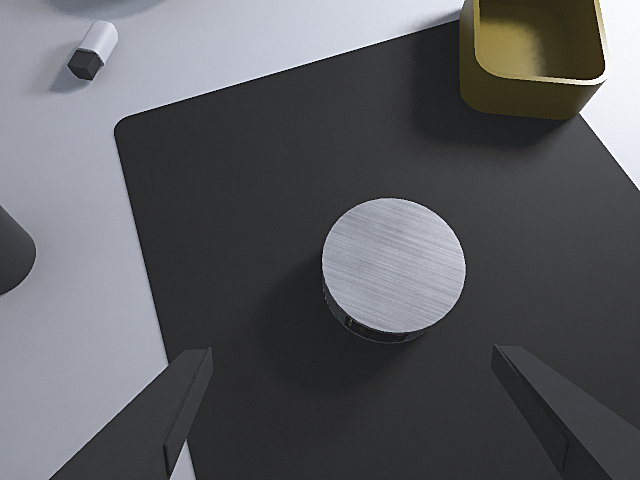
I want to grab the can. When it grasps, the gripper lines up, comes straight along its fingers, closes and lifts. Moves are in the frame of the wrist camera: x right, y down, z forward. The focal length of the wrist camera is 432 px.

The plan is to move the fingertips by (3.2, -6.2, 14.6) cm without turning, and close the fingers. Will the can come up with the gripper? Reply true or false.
false
